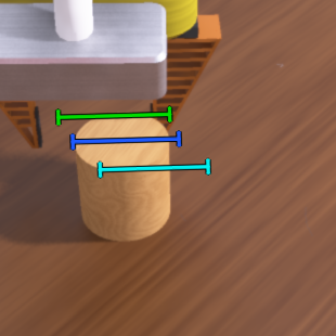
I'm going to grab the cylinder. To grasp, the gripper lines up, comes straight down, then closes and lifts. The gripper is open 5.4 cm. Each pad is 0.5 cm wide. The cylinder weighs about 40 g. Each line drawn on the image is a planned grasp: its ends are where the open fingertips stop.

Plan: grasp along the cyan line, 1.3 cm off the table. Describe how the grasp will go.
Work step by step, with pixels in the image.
Open fingertips: [100, 169] and [208, 166]
Way in: a finger hits the cylinder at [95, 119].
Answer: A finger hits the cylinder on the way in.
